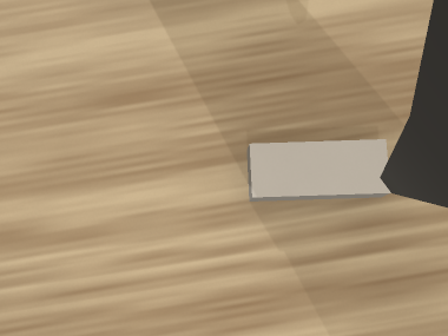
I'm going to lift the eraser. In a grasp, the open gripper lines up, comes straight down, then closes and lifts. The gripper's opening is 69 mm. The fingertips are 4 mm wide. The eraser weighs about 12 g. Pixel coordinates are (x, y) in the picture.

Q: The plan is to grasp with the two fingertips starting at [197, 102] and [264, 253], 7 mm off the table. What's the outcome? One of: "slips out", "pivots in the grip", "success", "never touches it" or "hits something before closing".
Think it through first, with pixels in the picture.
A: Way in: clear.
Between the pads: nothing. They close 2 mm to the side of it.
Answer: never touches it
